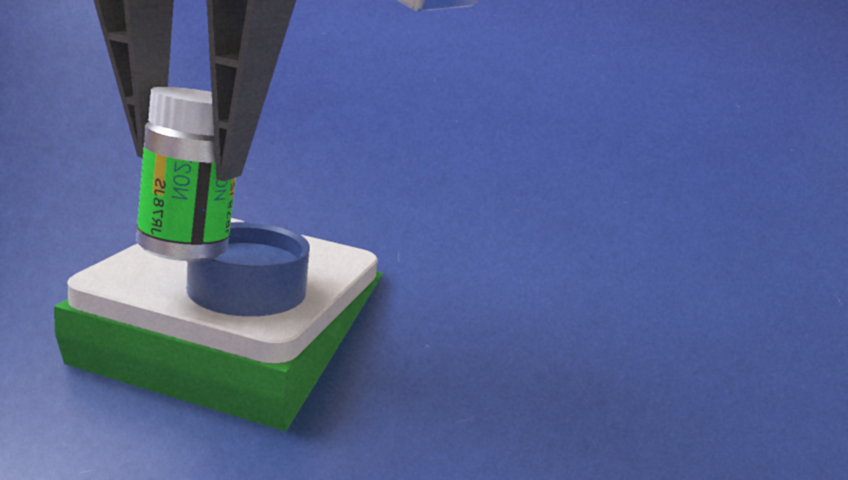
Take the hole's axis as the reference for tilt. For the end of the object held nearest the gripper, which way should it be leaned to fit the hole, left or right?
left

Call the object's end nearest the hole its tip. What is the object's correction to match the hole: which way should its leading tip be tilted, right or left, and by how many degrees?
Right, 3.8 degrees

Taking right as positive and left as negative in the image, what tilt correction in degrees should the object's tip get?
3.8°

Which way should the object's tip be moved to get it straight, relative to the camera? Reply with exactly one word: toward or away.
away

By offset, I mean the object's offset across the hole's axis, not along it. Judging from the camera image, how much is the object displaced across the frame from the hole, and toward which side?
27 mm toward the left

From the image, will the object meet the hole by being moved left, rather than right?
No

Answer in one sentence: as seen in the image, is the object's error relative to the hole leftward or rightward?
Its error is leftward.

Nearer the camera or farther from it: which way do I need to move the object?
Farther from it.

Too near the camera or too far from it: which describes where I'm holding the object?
Too near the camera.
